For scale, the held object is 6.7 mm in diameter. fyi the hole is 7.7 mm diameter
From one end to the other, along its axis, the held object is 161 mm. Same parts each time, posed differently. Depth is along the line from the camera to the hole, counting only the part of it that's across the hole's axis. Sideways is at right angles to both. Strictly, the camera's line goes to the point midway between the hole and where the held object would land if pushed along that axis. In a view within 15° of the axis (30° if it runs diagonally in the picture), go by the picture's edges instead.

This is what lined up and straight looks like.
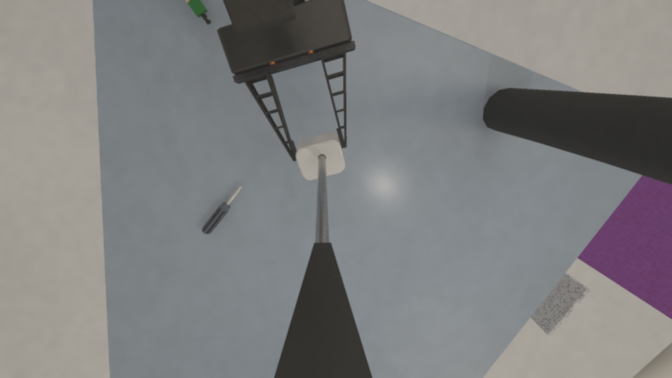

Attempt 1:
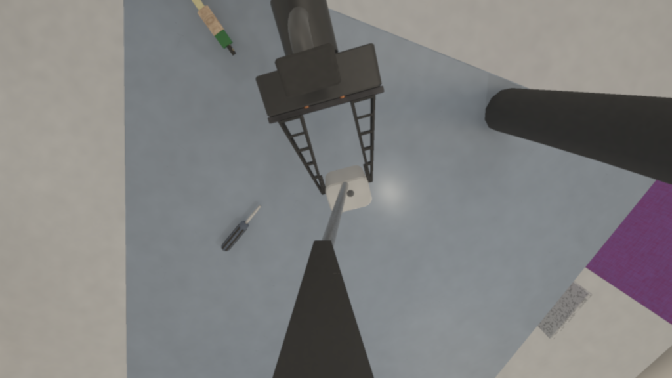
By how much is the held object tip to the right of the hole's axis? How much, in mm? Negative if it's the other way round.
-3.3
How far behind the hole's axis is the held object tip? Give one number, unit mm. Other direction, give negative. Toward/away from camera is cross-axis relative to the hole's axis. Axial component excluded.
-11.2
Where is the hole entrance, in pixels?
[350, 193]

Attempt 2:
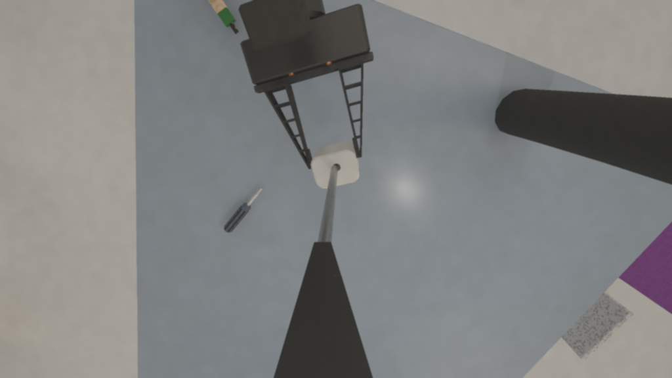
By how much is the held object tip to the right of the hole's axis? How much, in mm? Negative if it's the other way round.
-1.7
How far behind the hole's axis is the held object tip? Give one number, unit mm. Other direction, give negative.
1.3
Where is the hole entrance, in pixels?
[336, 167]

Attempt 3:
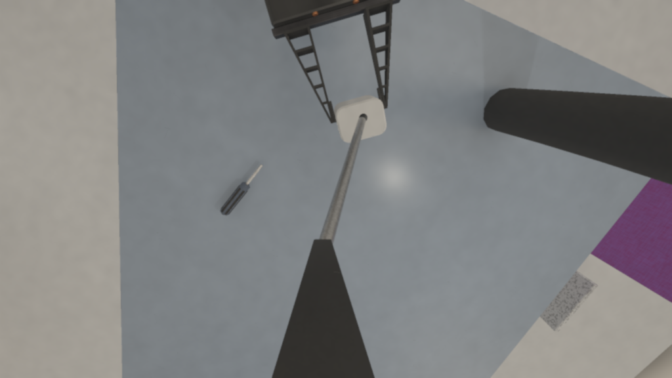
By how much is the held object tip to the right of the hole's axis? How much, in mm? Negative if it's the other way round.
-3.0
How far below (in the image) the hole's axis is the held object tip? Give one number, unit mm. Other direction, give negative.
0.4
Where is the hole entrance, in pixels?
[363, 117]

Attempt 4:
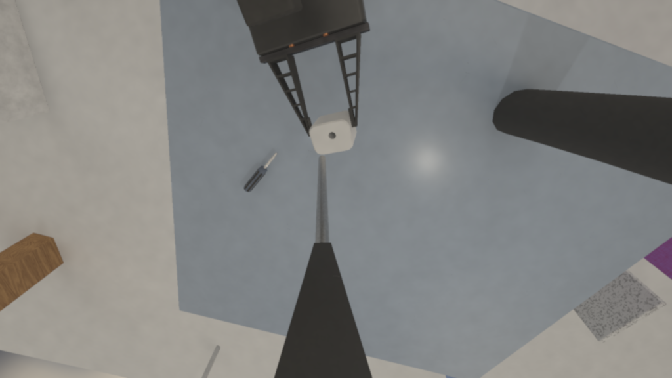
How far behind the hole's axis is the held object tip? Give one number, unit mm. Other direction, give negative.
10.1
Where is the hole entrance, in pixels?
[332, 135]

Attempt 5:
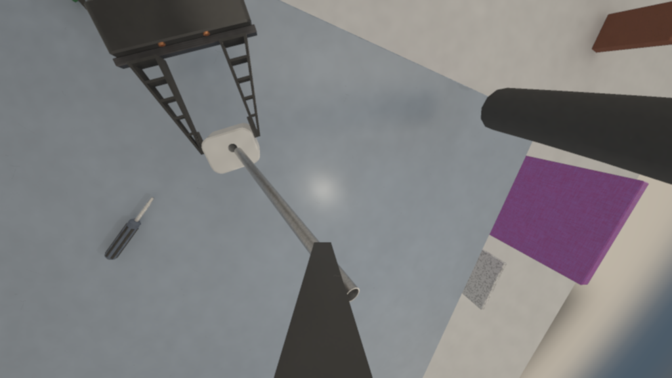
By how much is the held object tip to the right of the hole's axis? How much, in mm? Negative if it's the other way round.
5.4
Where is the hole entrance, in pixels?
[232, 148]

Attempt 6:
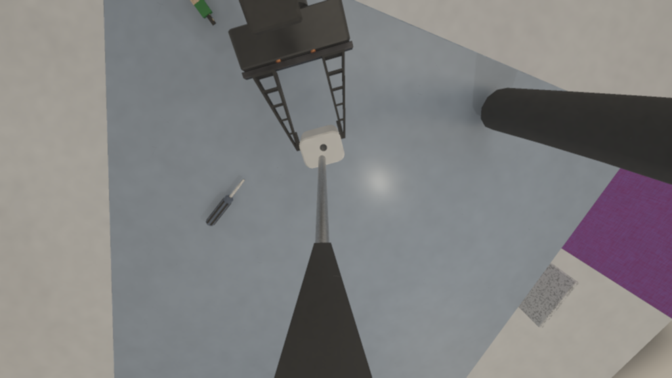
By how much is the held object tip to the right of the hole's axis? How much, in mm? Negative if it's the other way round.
-2.3
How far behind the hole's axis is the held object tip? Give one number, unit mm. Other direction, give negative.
2.7
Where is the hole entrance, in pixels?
[323, 147]

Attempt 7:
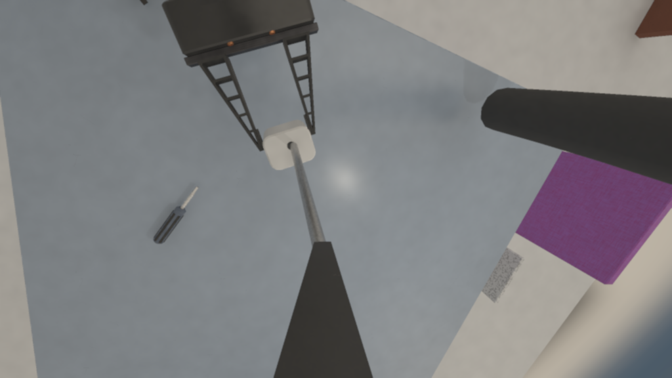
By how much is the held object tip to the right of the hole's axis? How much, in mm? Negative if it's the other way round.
1.9
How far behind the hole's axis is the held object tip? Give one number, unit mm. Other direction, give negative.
0.4
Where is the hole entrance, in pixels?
[291, 145]
